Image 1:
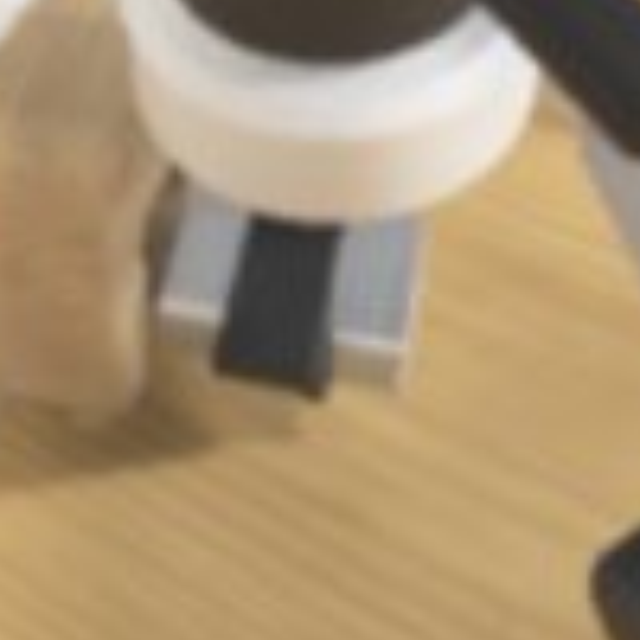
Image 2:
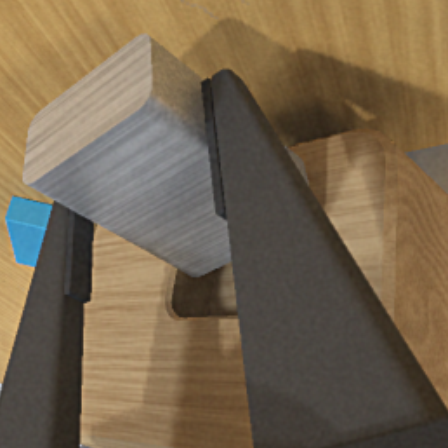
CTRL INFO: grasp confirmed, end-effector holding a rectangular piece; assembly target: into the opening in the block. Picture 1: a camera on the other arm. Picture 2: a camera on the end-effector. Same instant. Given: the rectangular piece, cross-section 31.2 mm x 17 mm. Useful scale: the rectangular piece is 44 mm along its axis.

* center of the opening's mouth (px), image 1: (169, 212)
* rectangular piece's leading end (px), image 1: (183, 262)
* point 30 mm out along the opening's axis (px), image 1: (324, 238)
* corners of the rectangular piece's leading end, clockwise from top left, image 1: (199, 170), (205, 220), (166, 356), (158, 308)
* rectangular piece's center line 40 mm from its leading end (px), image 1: (391, 299)
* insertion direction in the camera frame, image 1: [-0.96, -0.12, 0.24]
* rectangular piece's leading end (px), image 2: (243, 217)
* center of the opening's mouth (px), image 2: (234, 265)
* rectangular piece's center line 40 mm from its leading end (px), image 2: (101, 122)
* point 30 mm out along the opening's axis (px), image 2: (132, 203)
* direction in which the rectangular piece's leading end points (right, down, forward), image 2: [0.71, 0.47, 0.53]
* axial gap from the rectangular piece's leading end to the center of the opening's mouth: 3.6 mm
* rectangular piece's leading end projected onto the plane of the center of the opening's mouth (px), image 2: (253, 224)
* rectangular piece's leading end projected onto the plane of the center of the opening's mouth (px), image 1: (164, 258)
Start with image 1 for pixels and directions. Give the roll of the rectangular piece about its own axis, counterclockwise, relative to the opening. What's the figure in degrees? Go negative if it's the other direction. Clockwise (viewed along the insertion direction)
+17.7
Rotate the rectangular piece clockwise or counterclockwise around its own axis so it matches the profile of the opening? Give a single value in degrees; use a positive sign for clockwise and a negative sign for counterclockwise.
+17.7
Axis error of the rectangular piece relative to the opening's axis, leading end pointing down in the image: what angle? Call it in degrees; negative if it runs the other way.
0.0
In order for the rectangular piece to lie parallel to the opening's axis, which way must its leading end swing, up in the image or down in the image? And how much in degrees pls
0.0 degrees
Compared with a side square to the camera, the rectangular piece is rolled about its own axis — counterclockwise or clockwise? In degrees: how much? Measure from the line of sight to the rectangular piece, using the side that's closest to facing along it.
clockwise, 31.3 degrees
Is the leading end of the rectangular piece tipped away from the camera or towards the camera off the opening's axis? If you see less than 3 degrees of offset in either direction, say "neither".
neither
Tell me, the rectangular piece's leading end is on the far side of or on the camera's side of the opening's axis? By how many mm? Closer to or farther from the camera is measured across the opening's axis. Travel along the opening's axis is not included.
far side, 2.8 mm
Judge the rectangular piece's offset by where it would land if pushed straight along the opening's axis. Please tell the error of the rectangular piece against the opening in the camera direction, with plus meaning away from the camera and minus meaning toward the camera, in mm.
+2.8 mm
